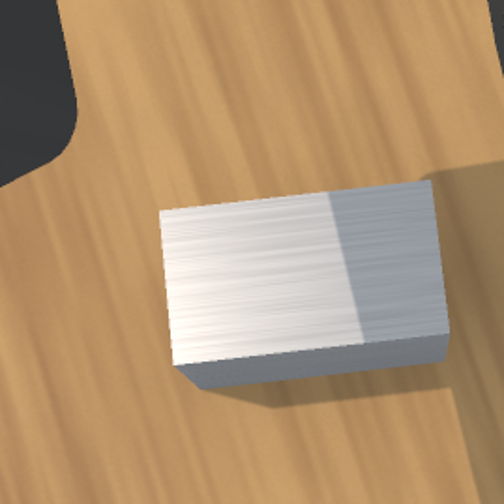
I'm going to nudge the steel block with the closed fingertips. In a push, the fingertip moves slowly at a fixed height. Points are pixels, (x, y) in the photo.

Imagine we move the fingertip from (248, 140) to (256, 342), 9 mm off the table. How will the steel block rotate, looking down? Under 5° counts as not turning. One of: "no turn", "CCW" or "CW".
CCW
